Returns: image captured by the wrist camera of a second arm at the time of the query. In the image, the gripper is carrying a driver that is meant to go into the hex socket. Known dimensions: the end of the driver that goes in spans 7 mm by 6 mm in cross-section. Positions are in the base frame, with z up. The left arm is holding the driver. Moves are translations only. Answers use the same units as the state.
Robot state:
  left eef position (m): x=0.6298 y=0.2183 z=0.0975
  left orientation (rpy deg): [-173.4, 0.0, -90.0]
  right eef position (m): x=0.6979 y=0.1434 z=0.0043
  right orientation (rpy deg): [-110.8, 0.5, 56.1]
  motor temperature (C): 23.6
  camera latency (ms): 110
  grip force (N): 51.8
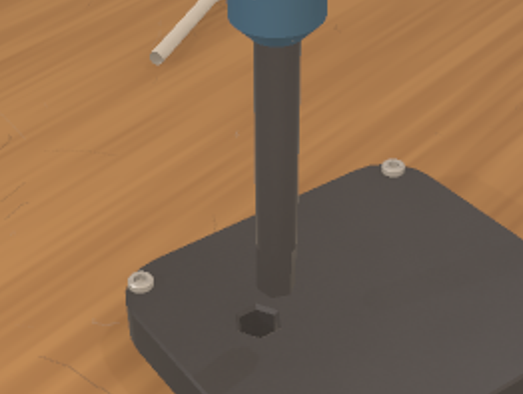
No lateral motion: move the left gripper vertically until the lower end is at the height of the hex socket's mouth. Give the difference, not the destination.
x=0.0000 y=0.0000 z=-0.0114
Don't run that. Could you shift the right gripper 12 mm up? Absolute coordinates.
x=0.6979 y=0.1434 z=0.0163
